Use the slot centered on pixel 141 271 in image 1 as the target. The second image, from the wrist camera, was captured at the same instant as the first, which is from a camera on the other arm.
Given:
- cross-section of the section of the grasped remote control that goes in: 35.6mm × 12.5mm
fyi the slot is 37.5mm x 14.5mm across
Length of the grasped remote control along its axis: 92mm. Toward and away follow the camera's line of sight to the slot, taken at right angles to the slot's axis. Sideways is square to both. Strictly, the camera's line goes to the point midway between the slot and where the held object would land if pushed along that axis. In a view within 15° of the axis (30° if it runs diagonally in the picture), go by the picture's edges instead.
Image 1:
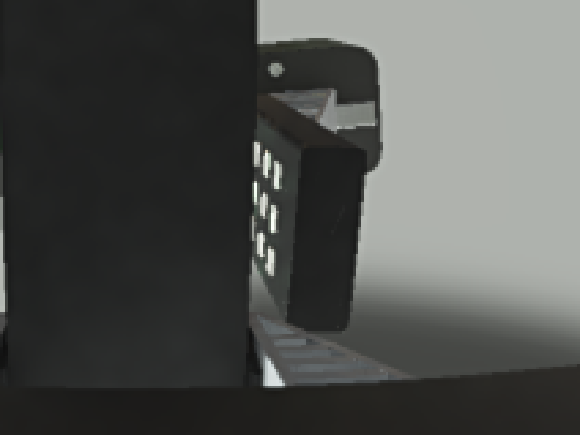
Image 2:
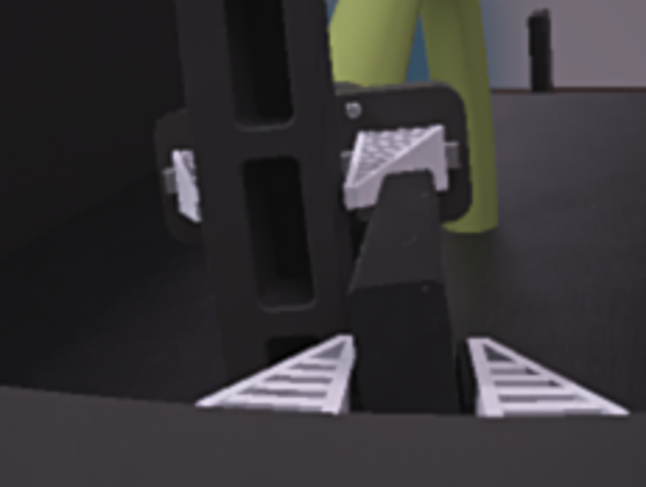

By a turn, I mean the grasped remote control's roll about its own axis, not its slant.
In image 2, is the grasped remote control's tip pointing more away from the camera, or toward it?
Away
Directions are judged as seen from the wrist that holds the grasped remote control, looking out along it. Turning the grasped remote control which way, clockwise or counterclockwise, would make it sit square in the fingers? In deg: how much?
Clockwise, 8.0°
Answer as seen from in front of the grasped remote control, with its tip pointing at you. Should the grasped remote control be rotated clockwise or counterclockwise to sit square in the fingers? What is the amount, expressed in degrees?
Counterclockwise, 8.0°
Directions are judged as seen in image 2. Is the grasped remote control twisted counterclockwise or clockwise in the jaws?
Counterclockwise
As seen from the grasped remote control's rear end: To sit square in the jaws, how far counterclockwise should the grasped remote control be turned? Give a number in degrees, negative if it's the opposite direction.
-8.0
